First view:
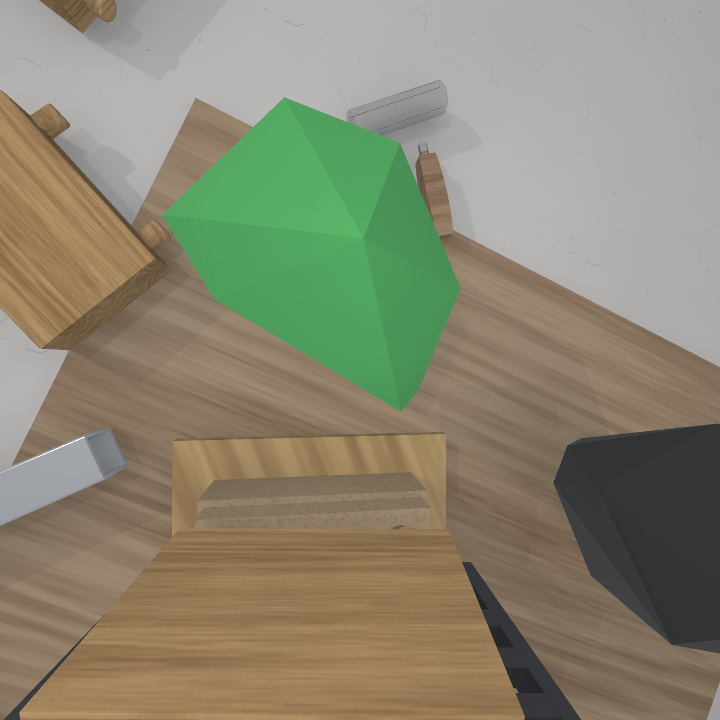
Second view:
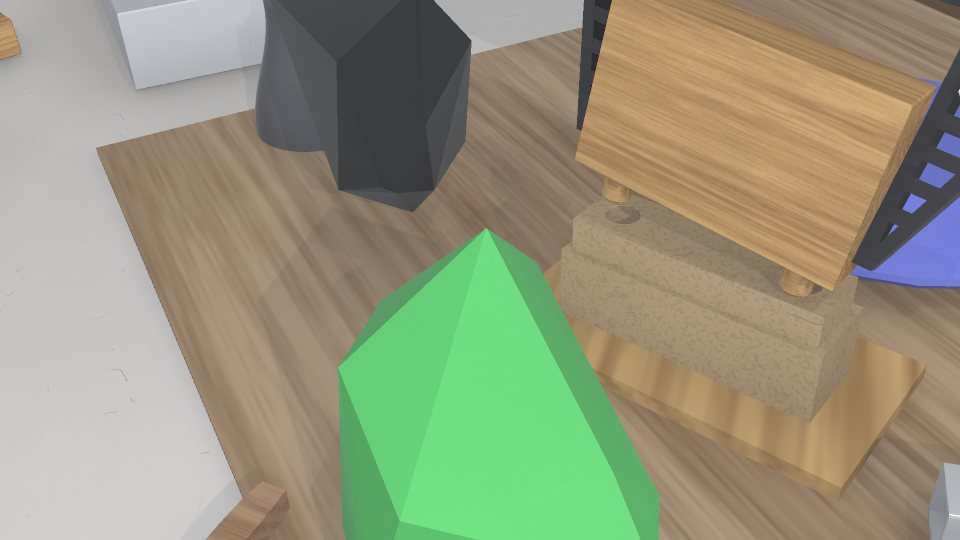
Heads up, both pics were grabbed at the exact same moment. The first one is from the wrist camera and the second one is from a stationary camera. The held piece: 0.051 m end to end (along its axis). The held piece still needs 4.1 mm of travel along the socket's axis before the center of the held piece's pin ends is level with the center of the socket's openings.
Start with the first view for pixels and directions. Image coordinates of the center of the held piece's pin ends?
(318, 537)
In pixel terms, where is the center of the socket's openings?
(317, 545)
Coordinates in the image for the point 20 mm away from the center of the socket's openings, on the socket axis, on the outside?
(319, 588)
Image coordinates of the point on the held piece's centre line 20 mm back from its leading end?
(307, 592)
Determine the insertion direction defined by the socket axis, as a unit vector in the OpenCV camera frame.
[-0.13, 0.01, 0.99]
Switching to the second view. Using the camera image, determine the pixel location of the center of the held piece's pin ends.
(700, 240)
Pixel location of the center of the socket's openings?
(708, 246)
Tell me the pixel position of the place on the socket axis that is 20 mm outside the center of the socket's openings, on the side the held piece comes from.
(716, 173)
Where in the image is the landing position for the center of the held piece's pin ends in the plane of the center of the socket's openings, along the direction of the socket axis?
(699, 254)
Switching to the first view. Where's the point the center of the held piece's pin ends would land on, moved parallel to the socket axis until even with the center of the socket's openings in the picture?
(317, 530)
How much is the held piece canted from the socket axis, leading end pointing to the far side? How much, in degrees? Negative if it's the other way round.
-7
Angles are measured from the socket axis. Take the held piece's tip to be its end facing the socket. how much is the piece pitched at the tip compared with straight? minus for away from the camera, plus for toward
+7°
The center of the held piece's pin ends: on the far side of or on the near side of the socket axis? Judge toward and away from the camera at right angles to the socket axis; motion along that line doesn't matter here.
near side
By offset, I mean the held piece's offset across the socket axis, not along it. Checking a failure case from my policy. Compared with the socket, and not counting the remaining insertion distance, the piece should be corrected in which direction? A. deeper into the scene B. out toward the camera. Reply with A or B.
A
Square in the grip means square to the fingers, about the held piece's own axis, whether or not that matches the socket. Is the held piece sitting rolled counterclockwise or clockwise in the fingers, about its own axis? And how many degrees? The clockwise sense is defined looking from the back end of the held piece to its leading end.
1 degree clockwise
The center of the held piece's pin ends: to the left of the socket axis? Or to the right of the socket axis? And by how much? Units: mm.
0.3 mm right
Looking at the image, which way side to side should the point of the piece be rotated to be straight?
Left
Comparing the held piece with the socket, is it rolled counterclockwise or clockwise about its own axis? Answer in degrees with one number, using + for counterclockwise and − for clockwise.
0
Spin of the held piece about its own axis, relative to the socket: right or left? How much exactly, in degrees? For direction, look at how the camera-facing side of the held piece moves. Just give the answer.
0 degrees
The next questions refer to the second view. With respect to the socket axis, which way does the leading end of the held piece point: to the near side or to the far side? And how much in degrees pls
3 degrees to the near side
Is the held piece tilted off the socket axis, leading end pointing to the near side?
yes
